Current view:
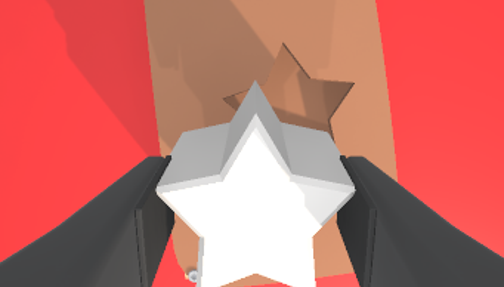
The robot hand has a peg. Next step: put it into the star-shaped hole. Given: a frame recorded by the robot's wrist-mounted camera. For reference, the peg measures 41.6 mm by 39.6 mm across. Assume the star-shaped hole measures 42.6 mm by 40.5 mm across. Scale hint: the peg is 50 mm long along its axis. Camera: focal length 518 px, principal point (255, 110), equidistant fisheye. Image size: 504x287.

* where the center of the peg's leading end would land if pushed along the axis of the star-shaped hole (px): (255, 150)
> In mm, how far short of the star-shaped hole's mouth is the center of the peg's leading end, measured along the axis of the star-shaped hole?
Hard to tell from nearly end-on: probably 8 to 25 mm. A look from the side would settle it.
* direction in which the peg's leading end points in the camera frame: [0.00, -0.19, 0.98]
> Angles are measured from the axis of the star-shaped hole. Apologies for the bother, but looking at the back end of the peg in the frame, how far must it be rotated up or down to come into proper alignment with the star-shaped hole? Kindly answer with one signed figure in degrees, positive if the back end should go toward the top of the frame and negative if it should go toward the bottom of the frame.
+11.1°
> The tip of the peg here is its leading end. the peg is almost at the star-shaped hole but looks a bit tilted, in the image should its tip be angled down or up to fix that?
its tip should be angled down.
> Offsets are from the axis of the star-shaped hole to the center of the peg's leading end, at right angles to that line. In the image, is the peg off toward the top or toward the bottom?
Bottom
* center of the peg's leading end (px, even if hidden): (255, 154)
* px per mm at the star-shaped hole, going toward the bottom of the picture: 3.2
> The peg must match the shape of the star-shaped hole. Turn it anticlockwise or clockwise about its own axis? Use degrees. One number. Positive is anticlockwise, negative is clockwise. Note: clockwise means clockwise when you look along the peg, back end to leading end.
6.9
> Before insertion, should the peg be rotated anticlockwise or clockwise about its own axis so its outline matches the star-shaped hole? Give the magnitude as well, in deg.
anticlockwise, 6.9 deg
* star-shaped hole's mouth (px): (291, 112)
